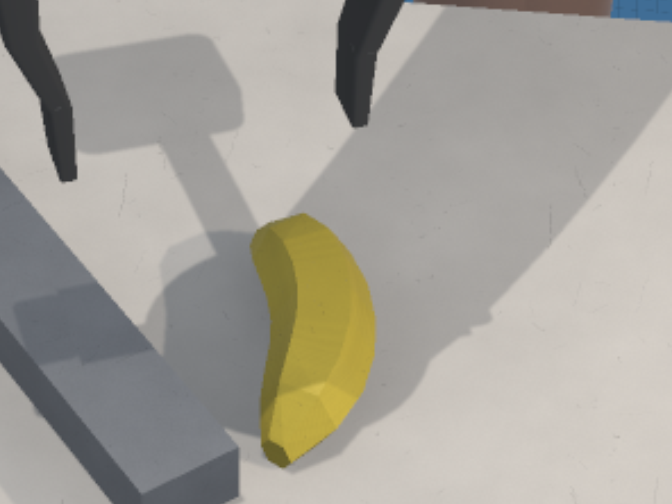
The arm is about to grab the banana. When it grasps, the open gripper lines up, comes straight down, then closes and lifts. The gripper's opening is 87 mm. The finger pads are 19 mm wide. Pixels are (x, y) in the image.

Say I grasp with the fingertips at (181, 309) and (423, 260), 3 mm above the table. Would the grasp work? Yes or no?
Yes
